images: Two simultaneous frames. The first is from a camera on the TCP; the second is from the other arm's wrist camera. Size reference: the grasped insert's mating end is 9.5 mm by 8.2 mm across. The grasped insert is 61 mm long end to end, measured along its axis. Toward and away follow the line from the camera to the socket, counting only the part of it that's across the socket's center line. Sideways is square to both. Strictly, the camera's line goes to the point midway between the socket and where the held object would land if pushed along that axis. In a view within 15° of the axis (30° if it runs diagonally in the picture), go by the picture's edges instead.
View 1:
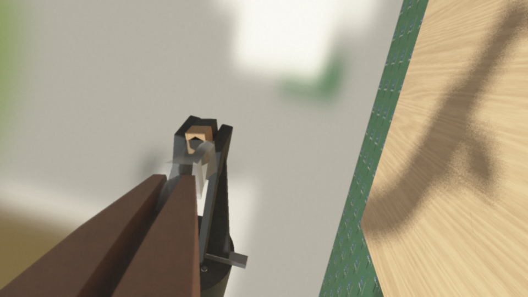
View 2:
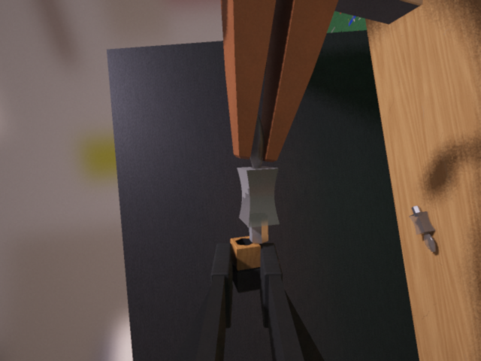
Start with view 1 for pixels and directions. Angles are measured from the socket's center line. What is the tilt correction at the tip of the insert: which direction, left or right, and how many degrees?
Left, 2°

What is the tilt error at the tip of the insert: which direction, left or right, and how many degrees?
Right, 2°

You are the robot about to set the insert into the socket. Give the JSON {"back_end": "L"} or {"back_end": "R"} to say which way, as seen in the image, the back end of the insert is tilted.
{"back_end": "L"}

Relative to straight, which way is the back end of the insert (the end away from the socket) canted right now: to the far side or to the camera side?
Camera side

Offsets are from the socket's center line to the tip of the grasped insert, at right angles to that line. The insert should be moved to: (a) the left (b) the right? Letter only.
a

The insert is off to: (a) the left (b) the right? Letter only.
b
